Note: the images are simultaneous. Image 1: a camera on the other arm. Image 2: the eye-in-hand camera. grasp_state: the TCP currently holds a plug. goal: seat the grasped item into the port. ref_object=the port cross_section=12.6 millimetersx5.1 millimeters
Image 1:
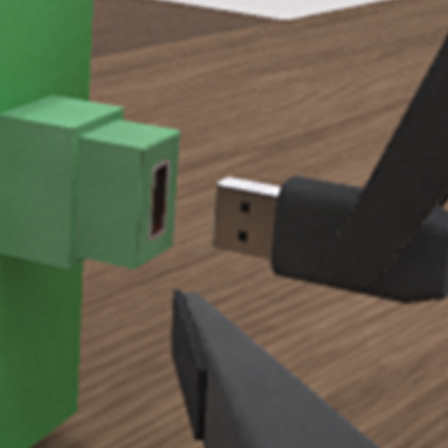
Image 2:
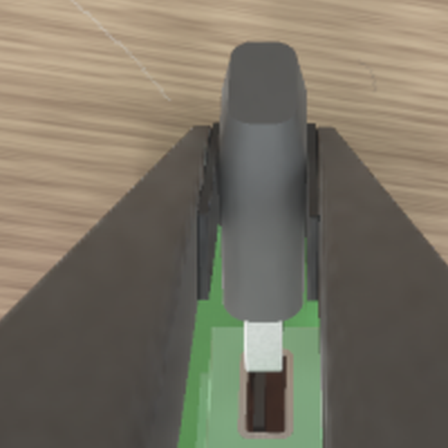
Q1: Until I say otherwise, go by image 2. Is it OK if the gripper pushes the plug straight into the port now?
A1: Yes. It's lined up and straight, so push it straight in.
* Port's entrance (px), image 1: [159, 200]
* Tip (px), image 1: [219, 212]
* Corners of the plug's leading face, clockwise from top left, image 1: [216, 182], [227, 176], [222, 241], [211, 247]
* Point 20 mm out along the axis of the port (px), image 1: [261, 220]
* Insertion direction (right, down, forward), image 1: [-0.86, -0.22, 0.46]
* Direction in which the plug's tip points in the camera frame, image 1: [-0.86, -0.22, 0.46]
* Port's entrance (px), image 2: [266, 392]
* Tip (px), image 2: [264, 333]
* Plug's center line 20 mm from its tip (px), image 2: [263, 222]
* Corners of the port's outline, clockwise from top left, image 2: [247, 354], [286, 354], [285, 433], [245, 432]
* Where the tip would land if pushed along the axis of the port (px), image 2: [265, 391]
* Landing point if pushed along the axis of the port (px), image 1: [159, 200]
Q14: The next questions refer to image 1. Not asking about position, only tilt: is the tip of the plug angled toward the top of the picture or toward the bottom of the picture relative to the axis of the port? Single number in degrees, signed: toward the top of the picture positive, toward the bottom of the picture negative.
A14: 0
